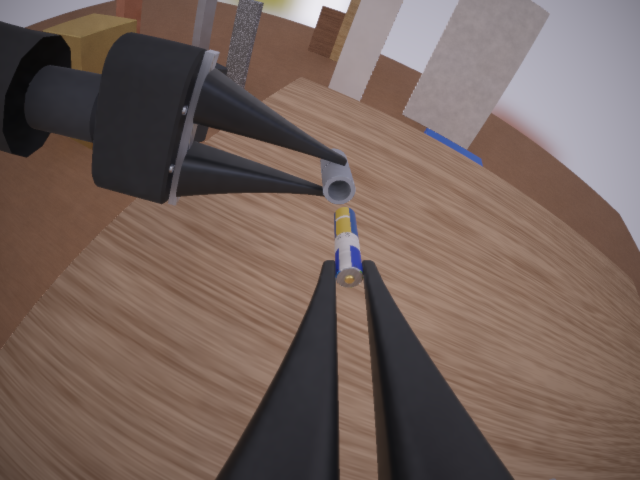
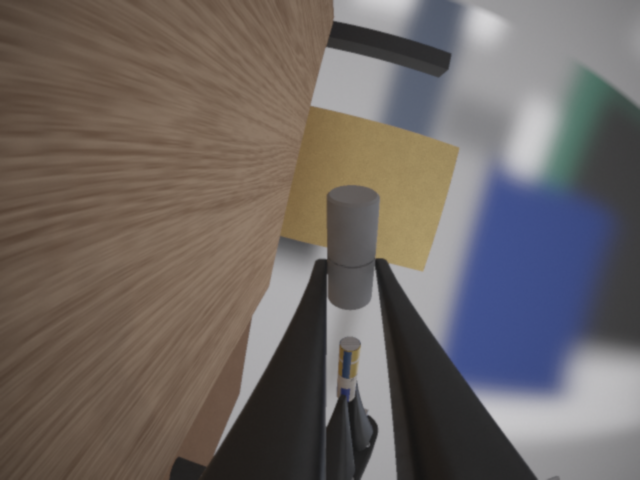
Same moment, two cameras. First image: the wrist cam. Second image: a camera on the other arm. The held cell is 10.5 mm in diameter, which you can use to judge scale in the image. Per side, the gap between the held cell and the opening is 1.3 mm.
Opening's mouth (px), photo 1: (339, 190)
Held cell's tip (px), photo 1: (344, 215)
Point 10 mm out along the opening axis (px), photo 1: (341, 199)
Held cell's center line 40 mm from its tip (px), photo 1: (348, 271)
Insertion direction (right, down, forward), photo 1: [-0.04, -0.59, 0.81]
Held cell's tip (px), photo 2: (350, 343)
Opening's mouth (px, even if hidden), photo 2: (349, 295)
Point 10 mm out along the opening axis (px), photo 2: (348, 312)
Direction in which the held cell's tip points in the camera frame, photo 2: [0.00, -0.88, -0.47]
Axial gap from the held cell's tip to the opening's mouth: 30 mm
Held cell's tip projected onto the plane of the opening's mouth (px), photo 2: (353, 297)
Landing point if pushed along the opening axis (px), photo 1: (339, 188)
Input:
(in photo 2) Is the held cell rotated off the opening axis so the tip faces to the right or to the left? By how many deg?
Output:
Right, 1°
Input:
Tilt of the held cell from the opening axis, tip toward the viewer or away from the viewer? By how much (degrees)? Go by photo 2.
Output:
Away, 3°
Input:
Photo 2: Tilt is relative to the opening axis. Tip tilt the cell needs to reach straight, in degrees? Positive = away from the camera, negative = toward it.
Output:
-3°
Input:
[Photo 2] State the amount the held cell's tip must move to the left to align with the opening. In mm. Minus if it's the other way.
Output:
1
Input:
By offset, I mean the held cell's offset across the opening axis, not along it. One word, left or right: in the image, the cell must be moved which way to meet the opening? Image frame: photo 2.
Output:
left
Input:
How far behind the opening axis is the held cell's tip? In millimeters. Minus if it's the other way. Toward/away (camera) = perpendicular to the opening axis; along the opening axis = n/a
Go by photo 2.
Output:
-1
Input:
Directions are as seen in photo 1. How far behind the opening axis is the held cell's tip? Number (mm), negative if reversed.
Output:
-2
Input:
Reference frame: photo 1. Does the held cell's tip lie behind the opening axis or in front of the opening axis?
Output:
In front
